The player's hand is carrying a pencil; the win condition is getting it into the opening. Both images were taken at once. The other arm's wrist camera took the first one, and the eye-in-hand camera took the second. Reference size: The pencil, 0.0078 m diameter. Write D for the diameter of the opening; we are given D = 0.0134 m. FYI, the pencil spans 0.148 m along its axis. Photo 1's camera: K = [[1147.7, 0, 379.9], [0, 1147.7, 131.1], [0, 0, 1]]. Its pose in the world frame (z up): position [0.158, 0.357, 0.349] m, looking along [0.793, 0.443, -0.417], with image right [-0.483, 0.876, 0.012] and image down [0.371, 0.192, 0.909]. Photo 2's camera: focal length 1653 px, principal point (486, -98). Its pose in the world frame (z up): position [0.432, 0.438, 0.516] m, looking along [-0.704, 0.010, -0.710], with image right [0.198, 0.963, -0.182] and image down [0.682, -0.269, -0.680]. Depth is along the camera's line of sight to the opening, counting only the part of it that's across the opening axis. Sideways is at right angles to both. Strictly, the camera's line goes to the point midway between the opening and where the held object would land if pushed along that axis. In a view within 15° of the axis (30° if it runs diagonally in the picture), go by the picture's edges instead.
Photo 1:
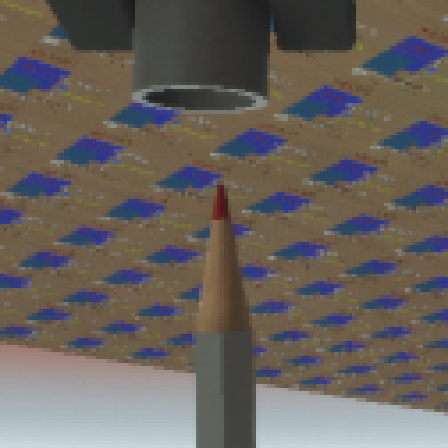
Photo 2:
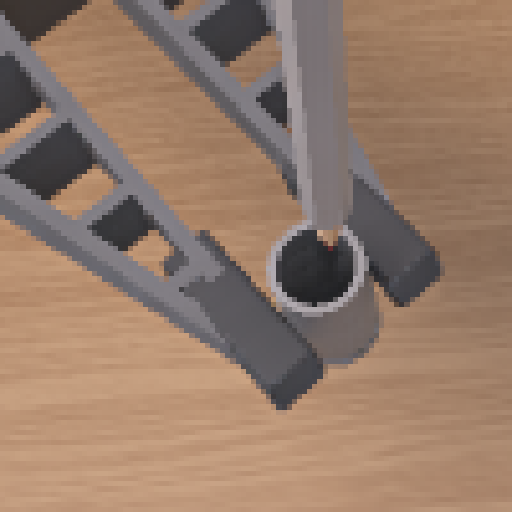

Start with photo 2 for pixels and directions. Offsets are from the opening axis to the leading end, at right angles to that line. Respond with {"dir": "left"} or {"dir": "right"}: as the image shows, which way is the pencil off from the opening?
{"dir": "right"}
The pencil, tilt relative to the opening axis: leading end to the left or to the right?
left
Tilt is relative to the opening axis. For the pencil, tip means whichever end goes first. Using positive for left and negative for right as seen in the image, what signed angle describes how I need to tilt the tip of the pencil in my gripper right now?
-4°
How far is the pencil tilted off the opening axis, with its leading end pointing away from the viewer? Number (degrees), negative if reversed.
2
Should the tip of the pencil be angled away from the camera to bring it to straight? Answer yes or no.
no
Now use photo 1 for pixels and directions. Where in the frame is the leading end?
(220, 183)
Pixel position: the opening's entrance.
(200, 100)
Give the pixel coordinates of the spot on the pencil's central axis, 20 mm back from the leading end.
(224, 351)
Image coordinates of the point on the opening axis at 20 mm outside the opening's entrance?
(193, 267)
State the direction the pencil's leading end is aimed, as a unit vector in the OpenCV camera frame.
[-0.04, -0.99, 0.11]
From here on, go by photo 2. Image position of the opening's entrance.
(316, 266)
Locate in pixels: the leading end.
(331, 247)
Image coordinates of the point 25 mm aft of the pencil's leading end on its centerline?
(325, 189)
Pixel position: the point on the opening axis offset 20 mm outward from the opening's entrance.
(301, 222)
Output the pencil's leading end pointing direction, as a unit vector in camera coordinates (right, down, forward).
[-0.05, 0.52, 0.86]
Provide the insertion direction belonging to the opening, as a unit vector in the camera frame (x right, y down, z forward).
[0.03, 0.52, 0.85]
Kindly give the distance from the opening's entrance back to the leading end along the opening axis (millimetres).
9.7
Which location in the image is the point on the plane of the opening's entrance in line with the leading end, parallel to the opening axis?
(337, 267)
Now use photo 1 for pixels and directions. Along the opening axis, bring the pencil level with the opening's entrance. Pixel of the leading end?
(223, 104)
